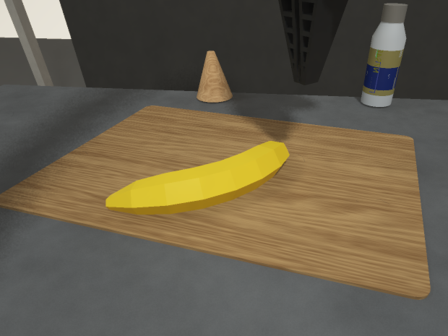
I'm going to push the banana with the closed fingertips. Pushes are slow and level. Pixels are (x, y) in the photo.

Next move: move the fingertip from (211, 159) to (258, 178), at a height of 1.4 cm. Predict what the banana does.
It slides, and turns clockwise by about 20° (seen from above).

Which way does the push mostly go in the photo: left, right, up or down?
right
